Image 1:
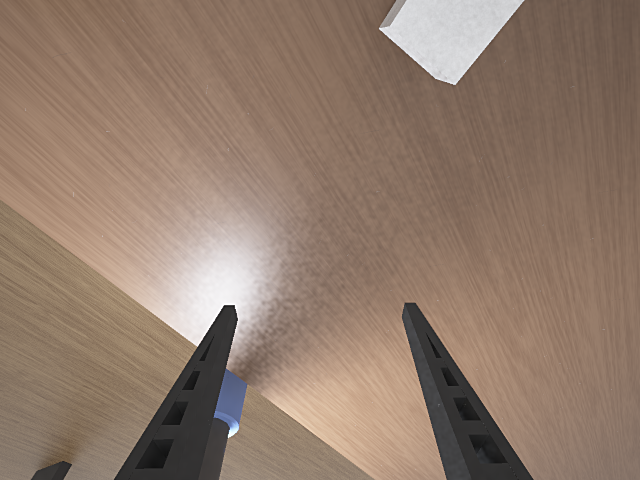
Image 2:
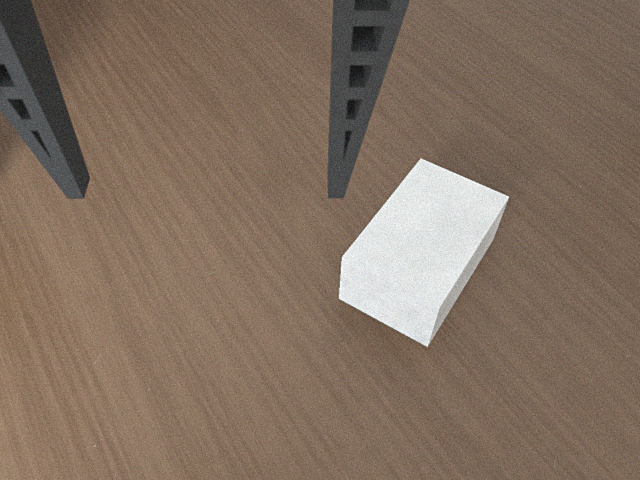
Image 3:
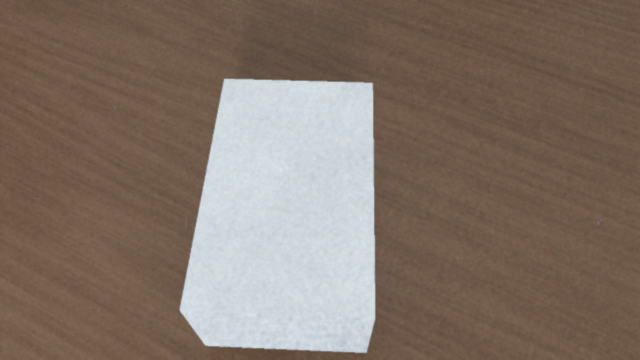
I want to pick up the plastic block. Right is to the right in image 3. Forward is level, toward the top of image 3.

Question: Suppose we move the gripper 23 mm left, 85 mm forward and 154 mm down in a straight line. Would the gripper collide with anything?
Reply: Yes
